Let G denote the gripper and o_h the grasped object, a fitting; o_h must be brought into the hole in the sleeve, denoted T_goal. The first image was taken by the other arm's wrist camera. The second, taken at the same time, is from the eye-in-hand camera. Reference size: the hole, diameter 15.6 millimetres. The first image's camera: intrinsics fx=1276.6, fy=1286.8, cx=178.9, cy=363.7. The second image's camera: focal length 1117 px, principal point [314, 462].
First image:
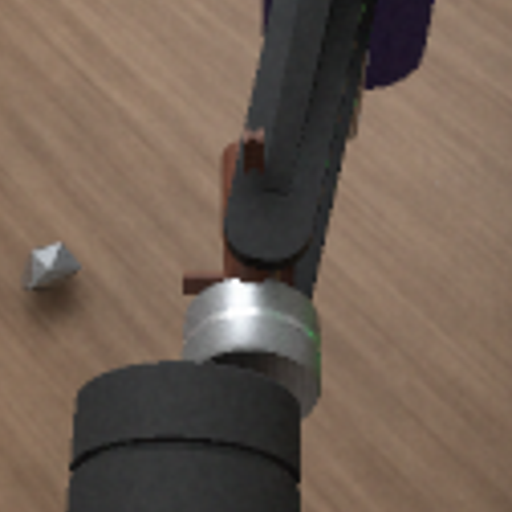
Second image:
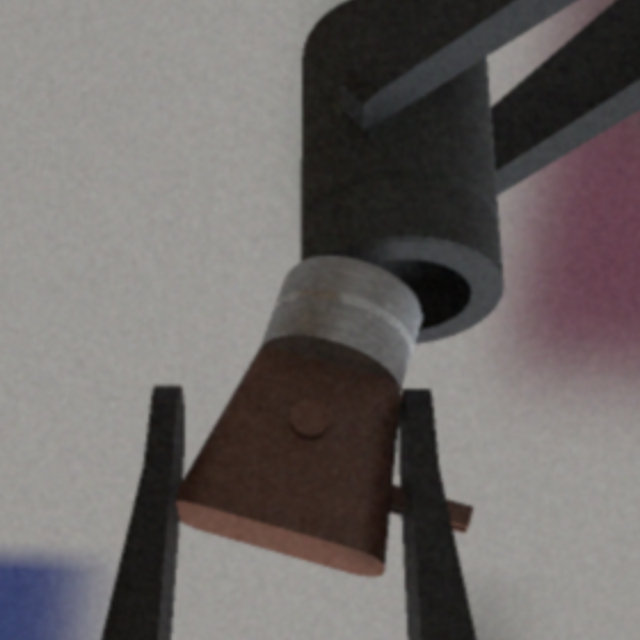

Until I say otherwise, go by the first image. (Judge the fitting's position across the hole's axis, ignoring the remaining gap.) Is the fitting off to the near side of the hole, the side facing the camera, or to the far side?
far
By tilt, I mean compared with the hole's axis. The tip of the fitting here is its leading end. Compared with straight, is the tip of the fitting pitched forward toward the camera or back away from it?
The tip is pitched forward toward the camera.
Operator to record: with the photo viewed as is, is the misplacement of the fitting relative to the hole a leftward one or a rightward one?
Rightward
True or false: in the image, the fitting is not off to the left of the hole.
True
